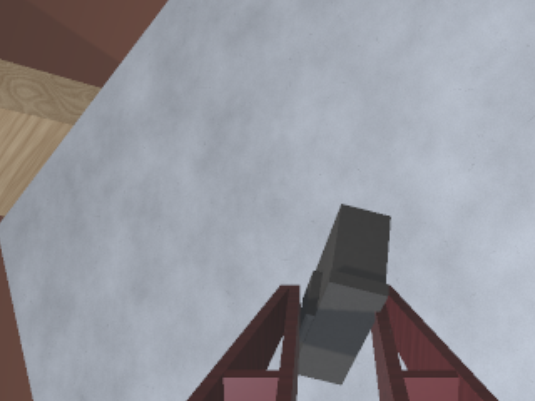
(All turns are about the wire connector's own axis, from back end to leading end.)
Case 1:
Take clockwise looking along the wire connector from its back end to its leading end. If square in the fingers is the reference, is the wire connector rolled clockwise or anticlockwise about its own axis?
clockwise
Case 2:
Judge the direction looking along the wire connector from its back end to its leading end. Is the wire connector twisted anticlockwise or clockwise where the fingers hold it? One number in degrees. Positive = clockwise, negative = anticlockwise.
+13
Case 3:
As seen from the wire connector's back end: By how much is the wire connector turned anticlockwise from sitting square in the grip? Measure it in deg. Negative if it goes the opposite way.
-13
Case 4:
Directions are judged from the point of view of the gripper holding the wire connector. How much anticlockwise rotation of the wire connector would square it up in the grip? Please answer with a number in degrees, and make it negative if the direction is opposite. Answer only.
+13
